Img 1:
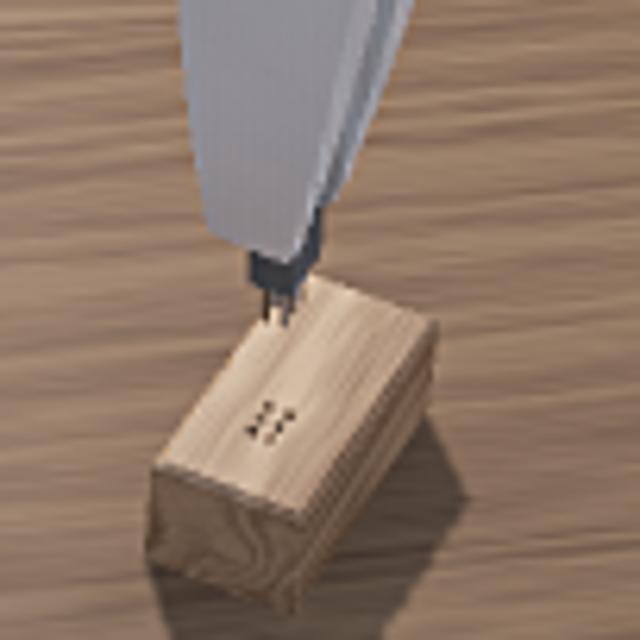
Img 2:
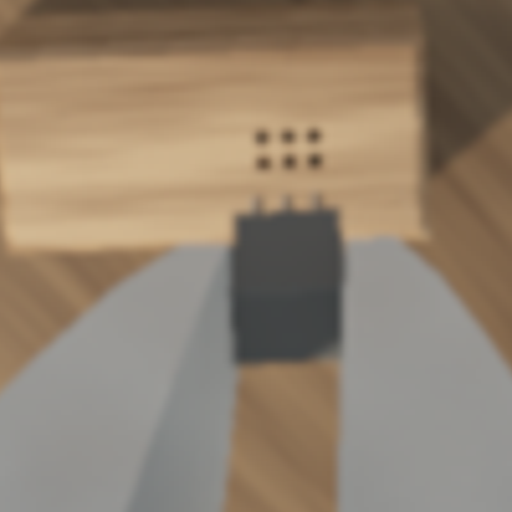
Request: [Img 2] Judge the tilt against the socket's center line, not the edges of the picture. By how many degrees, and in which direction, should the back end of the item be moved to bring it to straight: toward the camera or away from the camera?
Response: 3°, toward the camera

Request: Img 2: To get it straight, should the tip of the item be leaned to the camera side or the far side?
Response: Lean it 3° to the far side.

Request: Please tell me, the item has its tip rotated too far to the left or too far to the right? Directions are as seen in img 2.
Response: Too far to the left.
